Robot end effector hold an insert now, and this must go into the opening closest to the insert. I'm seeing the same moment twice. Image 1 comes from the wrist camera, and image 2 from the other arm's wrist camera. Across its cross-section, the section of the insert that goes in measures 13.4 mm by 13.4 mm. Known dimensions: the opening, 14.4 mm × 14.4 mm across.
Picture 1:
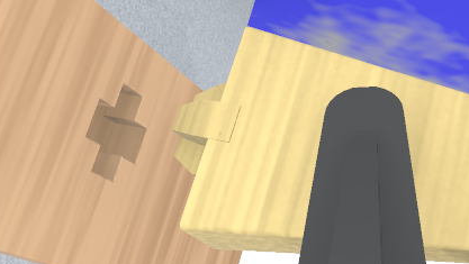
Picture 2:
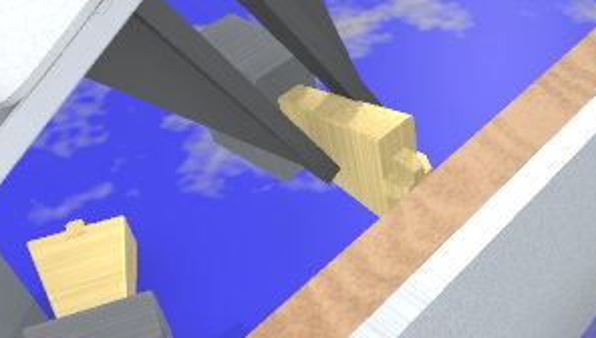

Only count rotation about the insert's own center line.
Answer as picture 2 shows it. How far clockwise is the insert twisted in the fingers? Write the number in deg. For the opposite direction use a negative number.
24.5
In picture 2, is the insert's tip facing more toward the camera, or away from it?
toward
